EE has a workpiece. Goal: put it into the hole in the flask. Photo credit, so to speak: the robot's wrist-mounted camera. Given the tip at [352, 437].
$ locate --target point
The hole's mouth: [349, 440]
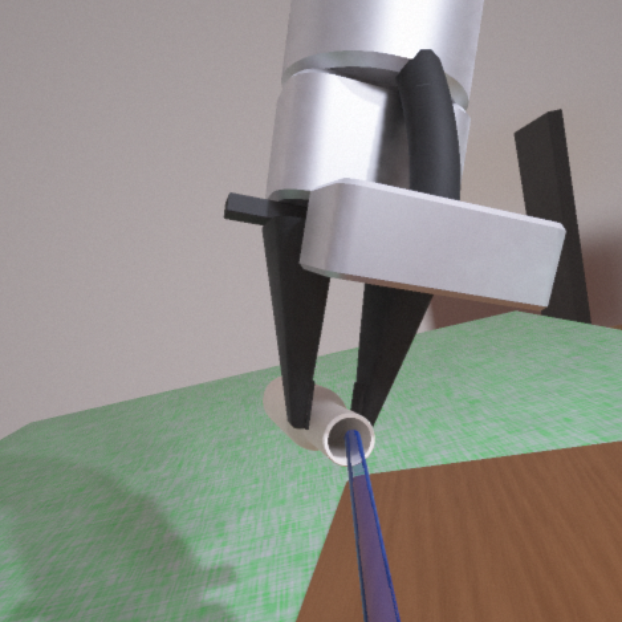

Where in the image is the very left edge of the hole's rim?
[327, 441]
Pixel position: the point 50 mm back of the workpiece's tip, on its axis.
[365, 517]
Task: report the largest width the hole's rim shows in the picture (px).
46 px
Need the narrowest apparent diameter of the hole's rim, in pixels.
43 px
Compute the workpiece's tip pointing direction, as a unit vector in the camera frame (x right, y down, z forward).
[-0.01, -0.14, 0.99]
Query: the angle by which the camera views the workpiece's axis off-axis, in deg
16 deg
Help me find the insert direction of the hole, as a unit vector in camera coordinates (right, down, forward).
[-0.26, -0.04, 0.96]
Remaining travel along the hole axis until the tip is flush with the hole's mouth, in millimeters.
21.1 mm
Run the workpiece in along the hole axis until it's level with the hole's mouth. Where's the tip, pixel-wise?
[332, 424]
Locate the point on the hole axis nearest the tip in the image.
[372, 454]
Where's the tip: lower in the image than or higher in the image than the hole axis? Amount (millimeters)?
higher, 5.0 mm
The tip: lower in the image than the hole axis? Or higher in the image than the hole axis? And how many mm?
higher, 5.0 mm
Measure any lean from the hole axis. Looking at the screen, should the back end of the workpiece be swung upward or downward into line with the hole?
upward
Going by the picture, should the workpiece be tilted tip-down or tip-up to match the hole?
tip-down
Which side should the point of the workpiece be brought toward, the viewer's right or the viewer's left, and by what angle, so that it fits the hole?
The viewer's left, 15°
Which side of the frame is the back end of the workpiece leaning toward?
Left
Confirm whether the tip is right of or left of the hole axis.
left
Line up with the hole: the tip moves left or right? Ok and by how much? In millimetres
right, 5.6 mm
